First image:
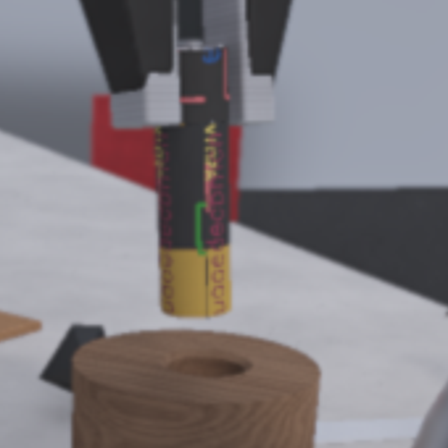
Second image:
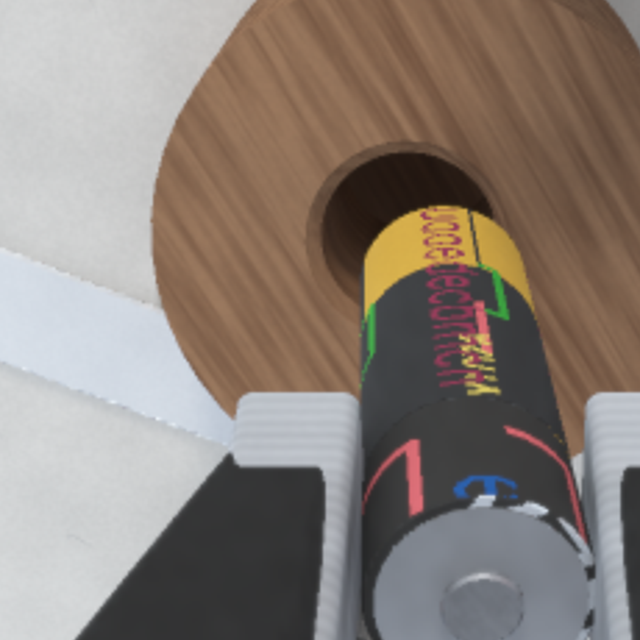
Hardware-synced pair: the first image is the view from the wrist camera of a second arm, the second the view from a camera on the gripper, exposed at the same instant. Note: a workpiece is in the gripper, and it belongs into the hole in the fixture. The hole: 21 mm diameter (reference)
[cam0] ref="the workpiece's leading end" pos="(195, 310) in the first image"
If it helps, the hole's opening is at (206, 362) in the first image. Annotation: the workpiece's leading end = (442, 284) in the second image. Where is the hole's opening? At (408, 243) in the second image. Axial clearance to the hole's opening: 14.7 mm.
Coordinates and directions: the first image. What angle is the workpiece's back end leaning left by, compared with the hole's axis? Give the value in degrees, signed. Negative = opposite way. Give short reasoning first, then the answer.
Tip at (195, 310)
50 mm back along its center line: (191, 111)
If it were straight, that would be at (206, 111)
The difference has a component of 15.6 px left
At about 4.13 px/mm, that's 15.6 / 4.13 = 3.8 mm
Its back end leans asin(3.8 / 50) = 4° that way, so its tip points right
So: 4
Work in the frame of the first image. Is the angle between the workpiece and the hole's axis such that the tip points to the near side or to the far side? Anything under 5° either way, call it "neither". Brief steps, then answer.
If it were straight, the workpiece would be seen about 76° from end-on
It's seen about 75° from end-on
Its back end leans 76 - 75 = 1° to the near side, so its tip points to the far side
So: neither
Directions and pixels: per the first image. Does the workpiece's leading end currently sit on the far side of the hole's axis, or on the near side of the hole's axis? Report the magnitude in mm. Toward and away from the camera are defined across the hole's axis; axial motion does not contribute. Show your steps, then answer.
The first image: tip at (195, 310), hole at (206, 362)
The second image: tip at (442, 284), hole at (408, 243)
Let g be the gap along the axis, d the offset away from the first image's camera, and s the offset to the right in the first image
s ≈ -3.4 mm
In the first image it looks 13.2 mm out along the axis: 0.96 g + 0.29 d = 13.2
In the second image it looks 4.0 mm out along the axis: 0.31 g + 0.81 d - 0.49 s = 4.0
Solving: g = 14.6 mm, d = -2.7 mm
So: 2.7 mm to the near side
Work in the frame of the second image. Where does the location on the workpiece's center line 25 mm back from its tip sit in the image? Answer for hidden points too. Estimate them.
(454, 380)
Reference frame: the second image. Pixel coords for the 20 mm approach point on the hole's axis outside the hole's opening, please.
(401, 300)
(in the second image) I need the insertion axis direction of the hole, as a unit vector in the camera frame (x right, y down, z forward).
[0.00, -0.45, 0.89]
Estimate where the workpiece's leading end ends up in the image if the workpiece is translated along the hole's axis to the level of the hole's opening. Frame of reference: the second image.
(445, 243)
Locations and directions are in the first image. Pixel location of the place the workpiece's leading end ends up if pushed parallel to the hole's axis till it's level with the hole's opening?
(193, 364)
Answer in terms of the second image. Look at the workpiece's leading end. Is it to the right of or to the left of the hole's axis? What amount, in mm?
4.3 mm right
